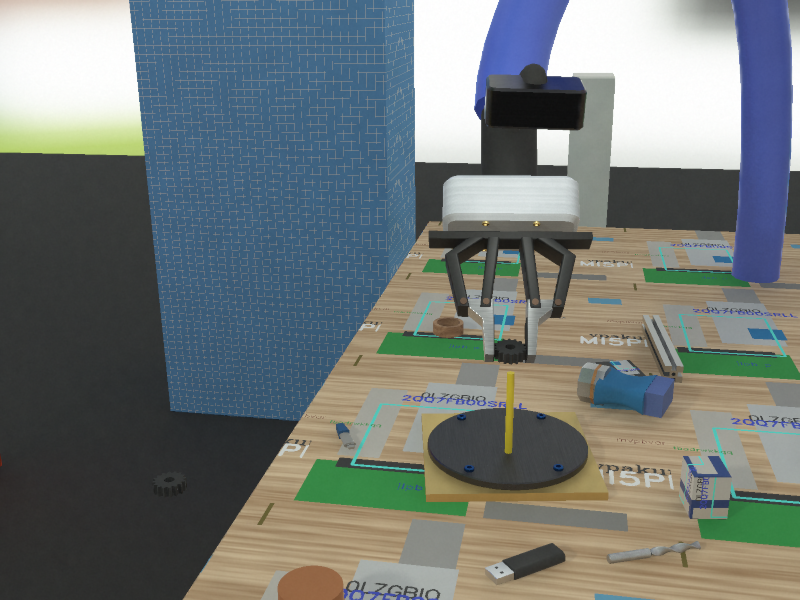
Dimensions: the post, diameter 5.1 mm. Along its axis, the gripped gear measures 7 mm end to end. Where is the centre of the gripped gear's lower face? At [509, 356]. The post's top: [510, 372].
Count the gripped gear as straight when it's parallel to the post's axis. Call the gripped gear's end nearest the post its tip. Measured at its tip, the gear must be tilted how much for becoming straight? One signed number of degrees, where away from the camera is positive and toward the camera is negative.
-8°

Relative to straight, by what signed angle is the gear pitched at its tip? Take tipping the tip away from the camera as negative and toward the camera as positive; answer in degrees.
-8°

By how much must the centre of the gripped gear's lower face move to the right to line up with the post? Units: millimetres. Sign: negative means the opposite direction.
1

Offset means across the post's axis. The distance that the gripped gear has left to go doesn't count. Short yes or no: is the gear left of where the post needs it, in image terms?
Yes

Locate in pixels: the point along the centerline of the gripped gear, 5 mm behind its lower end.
[510, 349]

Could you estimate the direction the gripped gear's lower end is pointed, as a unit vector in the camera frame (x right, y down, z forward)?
[0.01, 0.89, 0.45]

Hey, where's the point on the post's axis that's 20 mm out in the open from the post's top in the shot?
[511, 344]

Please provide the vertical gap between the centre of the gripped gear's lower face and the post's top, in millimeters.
13 mm

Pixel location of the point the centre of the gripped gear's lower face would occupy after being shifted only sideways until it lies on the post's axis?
[511, 354]

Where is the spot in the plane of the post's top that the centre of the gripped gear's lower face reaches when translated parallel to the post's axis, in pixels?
[509, 374]

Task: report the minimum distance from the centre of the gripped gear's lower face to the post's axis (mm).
3 mm
